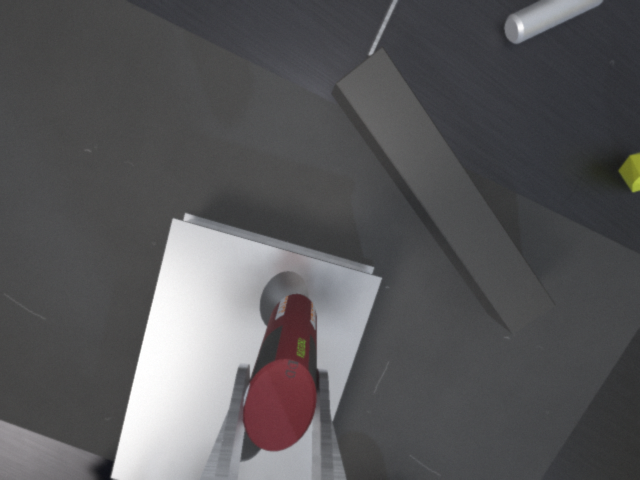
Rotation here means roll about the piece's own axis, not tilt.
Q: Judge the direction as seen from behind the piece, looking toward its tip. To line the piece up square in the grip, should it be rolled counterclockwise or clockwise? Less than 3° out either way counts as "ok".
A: Counterclockwise
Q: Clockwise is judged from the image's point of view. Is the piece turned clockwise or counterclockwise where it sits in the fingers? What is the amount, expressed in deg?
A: 10° clockwise
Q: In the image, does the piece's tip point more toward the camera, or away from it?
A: Away
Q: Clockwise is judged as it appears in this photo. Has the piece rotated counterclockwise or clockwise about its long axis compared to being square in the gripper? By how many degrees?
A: 10° clockwise
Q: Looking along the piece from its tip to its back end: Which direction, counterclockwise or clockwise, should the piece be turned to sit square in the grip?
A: Clockwise
